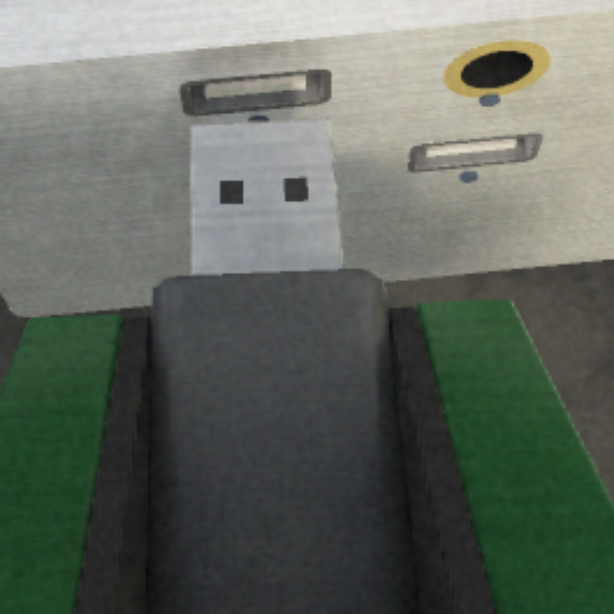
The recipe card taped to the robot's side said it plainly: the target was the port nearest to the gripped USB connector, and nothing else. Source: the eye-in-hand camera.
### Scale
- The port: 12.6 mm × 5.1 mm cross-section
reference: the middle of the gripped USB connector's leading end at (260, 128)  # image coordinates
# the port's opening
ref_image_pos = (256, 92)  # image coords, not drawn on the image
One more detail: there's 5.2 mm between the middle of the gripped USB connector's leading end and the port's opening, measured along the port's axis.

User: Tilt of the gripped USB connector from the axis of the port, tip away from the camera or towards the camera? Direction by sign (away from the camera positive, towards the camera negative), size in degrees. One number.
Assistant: -9
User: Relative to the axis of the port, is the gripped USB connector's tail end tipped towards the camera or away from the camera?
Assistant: away
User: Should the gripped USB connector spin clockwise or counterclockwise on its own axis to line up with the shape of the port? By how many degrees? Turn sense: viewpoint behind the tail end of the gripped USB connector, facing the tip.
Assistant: 0°
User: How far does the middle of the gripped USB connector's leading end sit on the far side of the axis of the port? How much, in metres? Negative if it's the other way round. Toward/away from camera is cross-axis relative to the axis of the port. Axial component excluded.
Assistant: -0.003
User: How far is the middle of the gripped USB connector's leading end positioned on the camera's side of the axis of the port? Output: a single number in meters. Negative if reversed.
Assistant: 0.003
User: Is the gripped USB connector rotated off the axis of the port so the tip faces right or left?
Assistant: right
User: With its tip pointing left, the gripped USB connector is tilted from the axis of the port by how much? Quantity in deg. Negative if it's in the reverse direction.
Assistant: -3
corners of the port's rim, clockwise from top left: (187, 85), (323, 72), (322, 99), (191, 112)
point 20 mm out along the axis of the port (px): (280, 327)
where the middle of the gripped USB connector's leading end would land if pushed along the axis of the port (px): (255, 75)
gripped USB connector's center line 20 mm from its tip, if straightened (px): (288, 391)
